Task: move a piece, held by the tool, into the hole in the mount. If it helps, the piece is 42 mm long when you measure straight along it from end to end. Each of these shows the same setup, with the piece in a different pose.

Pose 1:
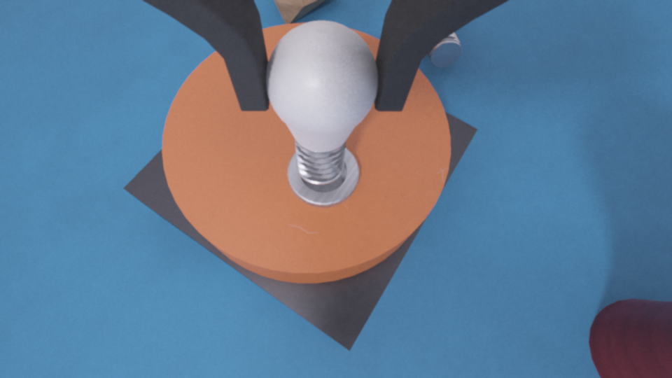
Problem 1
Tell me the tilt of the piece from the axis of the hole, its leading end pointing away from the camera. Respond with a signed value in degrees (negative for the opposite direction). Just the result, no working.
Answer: -15

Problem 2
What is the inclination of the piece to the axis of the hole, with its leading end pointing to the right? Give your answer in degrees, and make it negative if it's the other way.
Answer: 0

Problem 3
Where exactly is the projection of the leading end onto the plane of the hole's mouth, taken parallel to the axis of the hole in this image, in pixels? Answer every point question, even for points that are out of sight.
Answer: (319,173)

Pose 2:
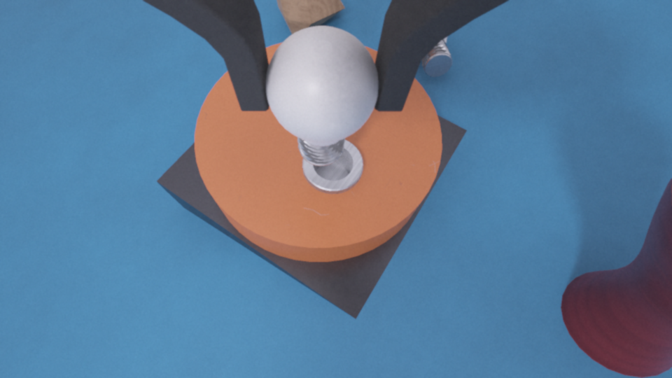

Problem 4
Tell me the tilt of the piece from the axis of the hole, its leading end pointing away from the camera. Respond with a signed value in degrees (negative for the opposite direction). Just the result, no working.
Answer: 5

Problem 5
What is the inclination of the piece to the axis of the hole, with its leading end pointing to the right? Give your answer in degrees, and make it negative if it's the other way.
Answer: 0

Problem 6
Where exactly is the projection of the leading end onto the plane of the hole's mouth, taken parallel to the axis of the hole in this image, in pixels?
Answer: (320,174)
